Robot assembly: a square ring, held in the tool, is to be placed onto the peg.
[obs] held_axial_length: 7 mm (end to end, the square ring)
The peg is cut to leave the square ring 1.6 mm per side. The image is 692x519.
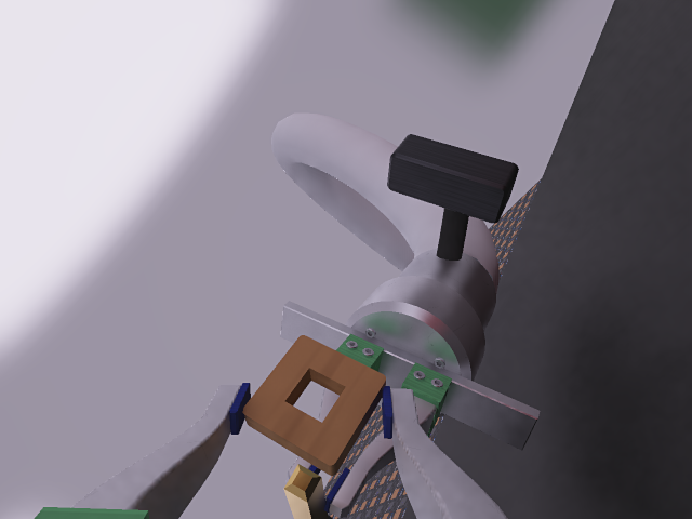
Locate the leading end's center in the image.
[317, 406]
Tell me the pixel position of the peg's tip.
[302, 480]
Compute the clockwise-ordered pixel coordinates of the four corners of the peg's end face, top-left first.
[299, 470], [312, 477], [304, 491], [291, 483]
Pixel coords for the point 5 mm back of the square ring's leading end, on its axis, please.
[316, 397]
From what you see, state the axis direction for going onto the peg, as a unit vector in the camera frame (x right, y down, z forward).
[0.03, 0.65, 0.76]
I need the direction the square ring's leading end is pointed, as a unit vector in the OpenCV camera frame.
[0.04, 0.68, 0.73]
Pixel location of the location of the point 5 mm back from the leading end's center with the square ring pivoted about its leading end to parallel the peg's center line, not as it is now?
[316, 397]
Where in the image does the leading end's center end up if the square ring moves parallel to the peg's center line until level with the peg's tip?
[322, 444]
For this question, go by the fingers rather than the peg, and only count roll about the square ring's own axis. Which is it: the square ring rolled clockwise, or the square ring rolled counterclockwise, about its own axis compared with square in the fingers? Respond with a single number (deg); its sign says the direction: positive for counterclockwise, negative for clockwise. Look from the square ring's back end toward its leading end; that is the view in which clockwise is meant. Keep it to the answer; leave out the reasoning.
-29
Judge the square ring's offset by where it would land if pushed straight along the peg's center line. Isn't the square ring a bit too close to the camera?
No
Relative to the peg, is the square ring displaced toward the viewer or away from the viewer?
Away from the viewer
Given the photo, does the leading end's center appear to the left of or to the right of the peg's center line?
right
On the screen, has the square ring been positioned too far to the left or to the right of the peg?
It has been positioned too far to the right.
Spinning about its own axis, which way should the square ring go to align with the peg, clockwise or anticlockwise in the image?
It should go anticlockwise.
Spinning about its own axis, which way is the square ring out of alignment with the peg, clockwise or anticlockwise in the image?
It's out clockwise.
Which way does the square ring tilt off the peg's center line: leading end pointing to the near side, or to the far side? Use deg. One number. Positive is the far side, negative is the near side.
-2
